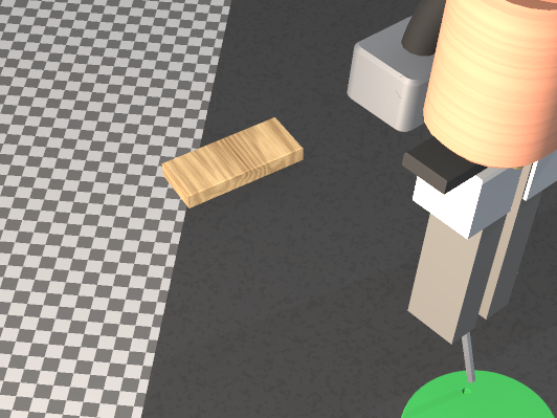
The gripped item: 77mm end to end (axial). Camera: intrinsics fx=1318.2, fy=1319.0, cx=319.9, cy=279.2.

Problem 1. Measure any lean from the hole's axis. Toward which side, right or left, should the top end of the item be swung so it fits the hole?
right
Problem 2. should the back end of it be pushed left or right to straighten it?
right
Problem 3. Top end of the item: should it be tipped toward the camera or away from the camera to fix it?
away
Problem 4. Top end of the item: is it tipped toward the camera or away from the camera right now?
toward
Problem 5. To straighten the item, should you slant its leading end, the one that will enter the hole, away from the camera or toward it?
toward
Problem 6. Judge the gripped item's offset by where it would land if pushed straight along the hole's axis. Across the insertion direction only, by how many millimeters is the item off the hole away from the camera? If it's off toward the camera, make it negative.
+1.7 mm
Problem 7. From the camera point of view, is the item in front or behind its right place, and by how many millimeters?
Behind, 1.7 mm
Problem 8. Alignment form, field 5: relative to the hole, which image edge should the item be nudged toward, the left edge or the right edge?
Left edge
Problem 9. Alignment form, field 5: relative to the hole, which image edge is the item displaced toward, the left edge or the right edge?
Right edge
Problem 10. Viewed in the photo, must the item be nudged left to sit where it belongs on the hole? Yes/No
Yes
